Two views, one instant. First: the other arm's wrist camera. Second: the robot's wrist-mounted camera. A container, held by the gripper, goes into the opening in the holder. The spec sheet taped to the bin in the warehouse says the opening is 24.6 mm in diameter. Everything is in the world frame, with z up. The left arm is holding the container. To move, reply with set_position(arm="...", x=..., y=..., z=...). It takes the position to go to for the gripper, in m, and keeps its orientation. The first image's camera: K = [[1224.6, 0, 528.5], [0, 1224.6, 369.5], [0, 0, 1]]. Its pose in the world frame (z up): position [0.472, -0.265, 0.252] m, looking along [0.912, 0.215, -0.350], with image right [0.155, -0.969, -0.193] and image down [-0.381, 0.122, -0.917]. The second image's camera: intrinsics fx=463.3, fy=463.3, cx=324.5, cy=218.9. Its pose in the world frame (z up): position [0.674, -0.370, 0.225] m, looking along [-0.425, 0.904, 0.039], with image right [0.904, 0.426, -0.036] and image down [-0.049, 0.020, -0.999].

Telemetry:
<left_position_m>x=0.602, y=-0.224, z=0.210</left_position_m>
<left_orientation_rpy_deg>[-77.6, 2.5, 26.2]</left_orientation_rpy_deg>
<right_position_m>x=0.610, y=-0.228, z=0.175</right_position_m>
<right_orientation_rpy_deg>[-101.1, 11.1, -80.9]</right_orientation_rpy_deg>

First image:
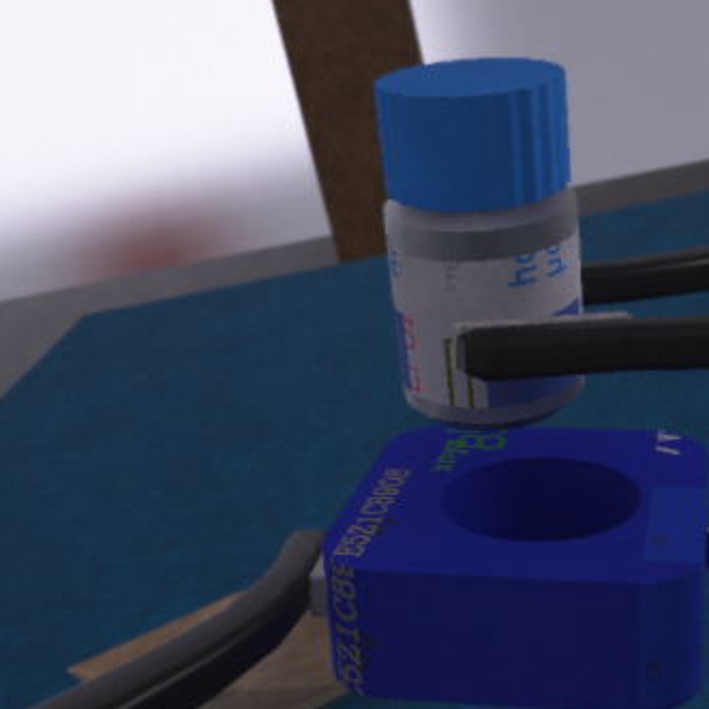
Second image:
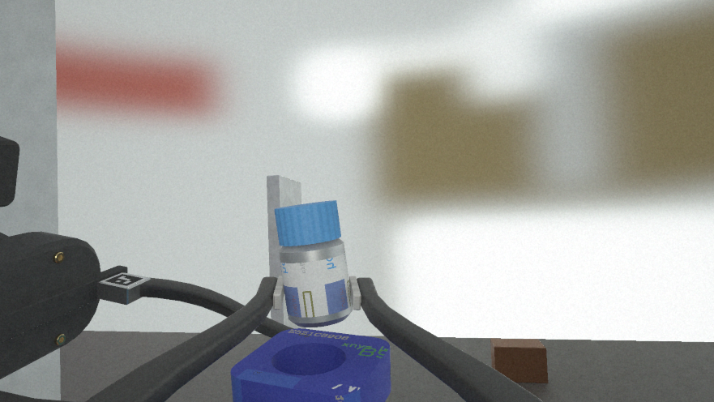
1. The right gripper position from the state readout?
x=0.610, y=-0.228, z=0.175

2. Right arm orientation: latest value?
[-101.1, 11.1, -80.9]

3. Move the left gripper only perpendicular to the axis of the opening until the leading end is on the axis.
set_position(arm="left", x=0.599, y=-0.230, z=0.209)
